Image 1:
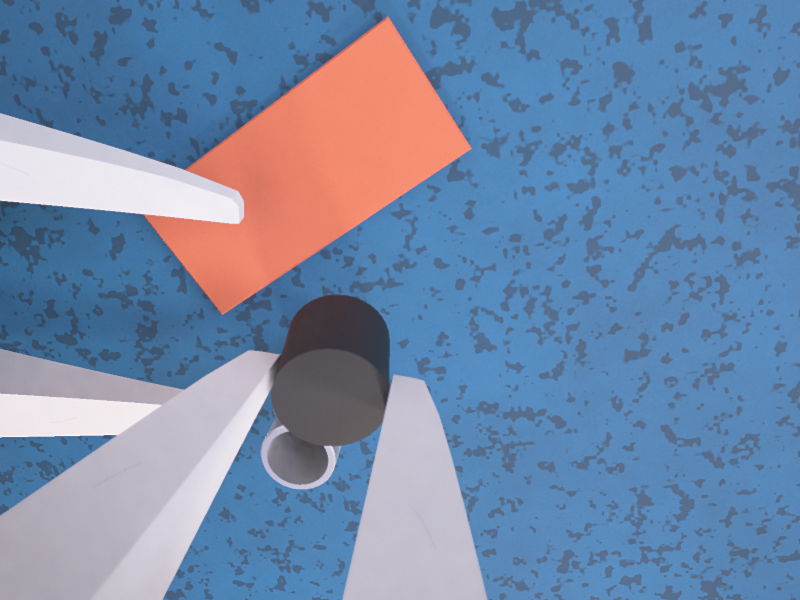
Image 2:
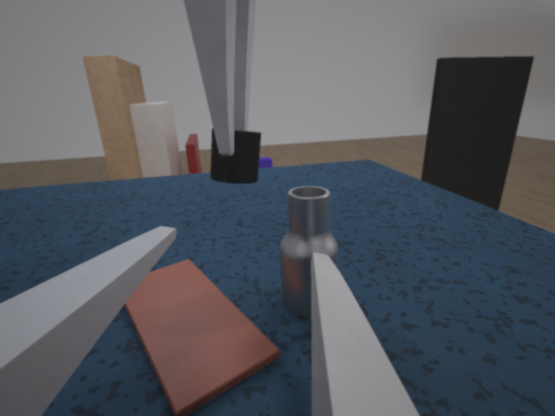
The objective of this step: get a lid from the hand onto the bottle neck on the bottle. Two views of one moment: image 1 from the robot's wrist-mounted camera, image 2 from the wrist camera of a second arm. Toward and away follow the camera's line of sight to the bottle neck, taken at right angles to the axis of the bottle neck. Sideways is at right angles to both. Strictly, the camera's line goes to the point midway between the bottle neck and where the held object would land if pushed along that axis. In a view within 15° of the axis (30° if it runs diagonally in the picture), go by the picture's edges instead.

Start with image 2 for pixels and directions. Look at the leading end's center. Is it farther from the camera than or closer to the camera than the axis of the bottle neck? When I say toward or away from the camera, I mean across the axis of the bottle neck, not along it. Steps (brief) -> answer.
Image 2: leading end at (234, 179), bottle neck at (308, 191)
Image 1: leading end at (339, 339), bottle neck at (297, 458)
Let g be the gap along the axis, d the offset away from image 2's camera, and s the offset to the right in image 2
s ≈ -36.0 mm
In image 2 it looks 6.4 mm out along the axis: 0.95 g + 0.3 d + 0.04 s = 6.4
In image 1 it looks -1.8 mm across the axis (right is positive): 0.93 d + 0.37 s = -1.8
Solving: g = 4.3 mm, d = 12.4 mm
=> farther
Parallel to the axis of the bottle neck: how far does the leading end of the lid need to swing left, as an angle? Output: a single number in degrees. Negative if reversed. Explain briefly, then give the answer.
Leading end at (234, 179)
20 mm back along its center line: (236, 138)
If it were straight, that would be at (230, 139)
The difference has a component of 5.2 px right
At about 2.07 px/mm, that's 5.2 / 2.07 = 2.5 mm
Its tail end leans asin(2.5 / 20) = 7° that way, so its leading end points left
=> -7
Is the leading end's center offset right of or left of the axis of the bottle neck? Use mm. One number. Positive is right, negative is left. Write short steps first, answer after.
Leading end at (234, 179), bottle neck at (308, 191)
Gap along the axis ≈ 4.2 mm
Pushed straight on, it lands at (234, 187)
Its miss has a component of 73.5 px left
Scale that way ≈ 2.04 px/mm
Offset = 73.5 / 2.04 = 36.0 mm
=> -36.0
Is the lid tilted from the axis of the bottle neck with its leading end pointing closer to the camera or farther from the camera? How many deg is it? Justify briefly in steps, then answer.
If it were straight, the lid would be seen about 75° from end-on
It's seen about 80° from end-on
Its tail end leans 80 - 75 = 5° farther from the camera, so its leading end points closer to the camera
=> closer, 5 degrees
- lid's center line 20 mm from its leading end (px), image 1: (332, 388)
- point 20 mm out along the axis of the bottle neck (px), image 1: (277, 507)
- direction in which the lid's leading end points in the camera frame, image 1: [-0.02, -0.45, 0.89]
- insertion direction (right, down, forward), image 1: [0.08, -0.33, 0.94]
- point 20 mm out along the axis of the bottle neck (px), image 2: (308, 149)
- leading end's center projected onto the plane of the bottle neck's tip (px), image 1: (342, 332)
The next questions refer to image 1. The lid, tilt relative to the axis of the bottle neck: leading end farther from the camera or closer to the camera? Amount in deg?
closer, 5 degrees
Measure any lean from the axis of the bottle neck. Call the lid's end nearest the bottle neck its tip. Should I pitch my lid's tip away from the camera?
Yes.
